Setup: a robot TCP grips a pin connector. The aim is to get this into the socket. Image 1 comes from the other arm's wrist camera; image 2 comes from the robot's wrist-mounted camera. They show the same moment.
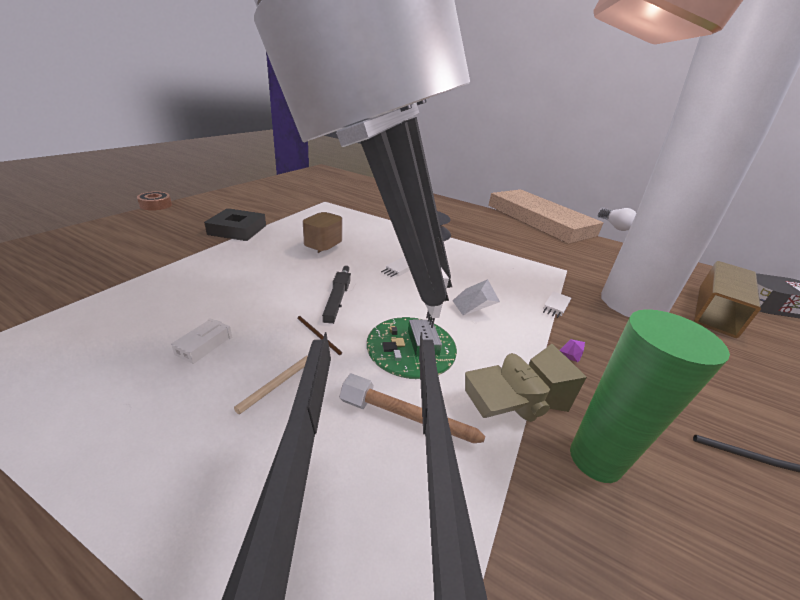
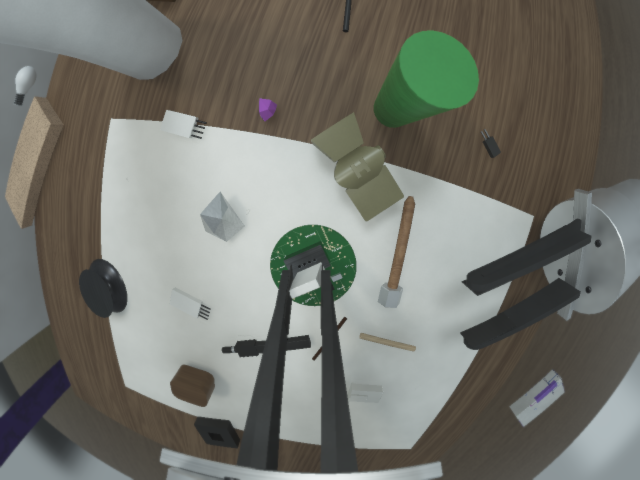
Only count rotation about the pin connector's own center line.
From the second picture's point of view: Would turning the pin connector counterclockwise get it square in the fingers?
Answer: No
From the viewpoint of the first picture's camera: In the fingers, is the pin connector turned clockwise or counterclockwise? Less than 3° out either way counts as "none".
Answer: Counterclockwise
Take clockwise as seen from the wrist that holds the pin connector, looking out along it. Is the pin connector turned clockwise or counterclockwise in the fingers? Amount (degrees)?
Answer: 26° counterclockwise
